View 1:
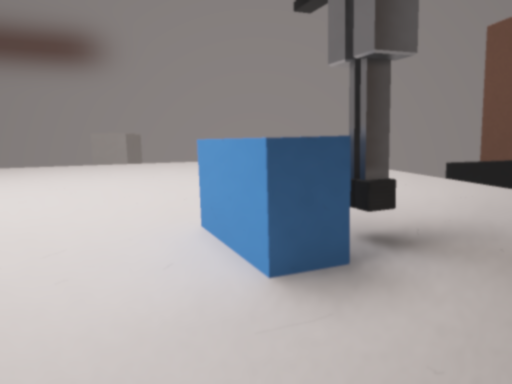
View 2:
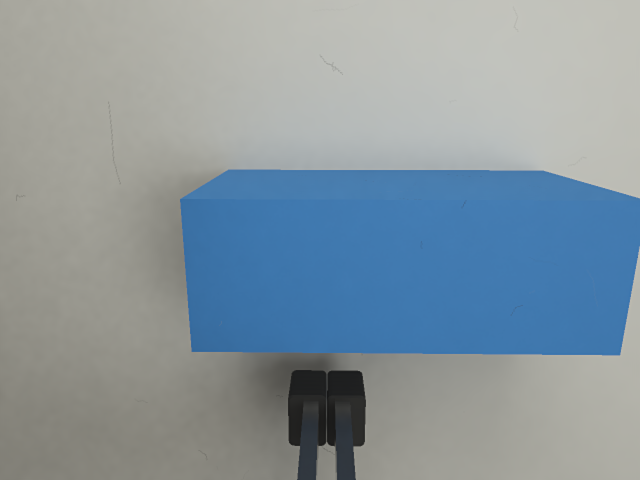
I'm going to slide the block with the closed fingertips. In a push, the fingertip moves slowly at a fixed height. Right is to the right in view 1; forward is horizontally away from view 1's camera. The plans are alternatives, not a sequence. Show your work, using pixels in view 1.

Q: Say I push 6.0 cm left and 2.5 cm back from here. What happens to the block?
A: Center of mass: (259, 190)
Path: (368, 207) to (245, 220)
Looking along the push, its line passes 1.7 cm left of the center of mass.
Pushing on the left turns it clockwise.
Answer: It slides, and turns clockwise by about 40° (seen from above).

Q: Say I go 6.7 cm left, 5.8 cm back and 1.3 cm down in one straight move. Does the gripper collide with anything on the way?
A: Path of the gripper's tip: (368, 207) to (225, 276)
Height above the table: 1.5 cm to 0.2 cm
After 2.7 cm, a finger hits the block at (321, 225).
Answer: Yes.

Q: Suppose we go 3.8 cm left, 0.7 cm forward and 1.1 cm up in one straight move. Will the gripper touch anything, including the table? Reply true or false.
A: Path of the gripper's tip: (368, 207) to (289, 184)
Height above the table: 1.5 cm to 2.7 cm
After 3.2 cm, a finger hits the block at (293, 190).
Answer: true

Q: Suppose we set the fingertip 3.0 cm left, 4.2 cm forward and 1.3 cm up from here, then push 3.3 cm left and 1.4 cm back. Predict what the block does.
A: Center of mass: (259, 190)
Path: (297, 175) to (241, 179)
Looking along the push, its line passes 3.3 cm right of the center of mass.
Pushing on the right turns it counterclockwise.
Answer: It slides, and turns counterclockwise by about 20° (seen from above).

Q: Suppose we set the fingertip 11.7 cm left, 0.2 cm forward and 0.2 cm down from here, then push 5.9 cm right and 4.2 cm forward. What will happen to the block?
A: Center of mass: (259, 190)
Path: (135, 216) to (252, 200)
Looking along the push, its line passes 4.2 cm left of the center of mass.
Pushing on the left turns it clockwise.
Answer: It slides, and turns clockwise by about 35° (seen from above).

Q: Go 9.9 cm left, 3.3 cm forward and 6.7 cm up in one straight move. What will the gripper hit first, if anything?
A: Path of the gripper's tip: (368, 207) to (175, 82)
Height above the table: 1.5 cm to 8.3 cm
After 4.0 cm, a finger hits the block at (287, 163).
Answer: The block

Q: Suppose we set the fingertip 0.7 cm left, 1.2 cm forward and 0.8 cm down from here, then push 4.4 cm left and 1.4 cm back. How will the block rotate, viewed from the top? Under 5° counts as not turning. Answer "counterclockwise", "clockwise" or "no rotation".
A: Center of mass: (259, 190)
Path: (349, 217) to (266, 226)
The line of the push goes through the center of mass.
That leaves almost no lever to turn it.
Answer: no rotation

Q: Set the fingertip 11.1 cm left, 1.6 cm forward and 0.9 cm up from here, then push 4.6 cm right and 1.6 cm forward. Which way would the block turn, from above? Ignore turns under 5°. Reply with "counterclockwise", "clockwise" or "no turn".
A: Center of mass: (259, 190)
Path: (151, 191) to (239, 185)
Looking along the push, its line passes 3.7 cm left of the center of mass.
Pushing on the left turns it clockwise.
Answer: clockwise
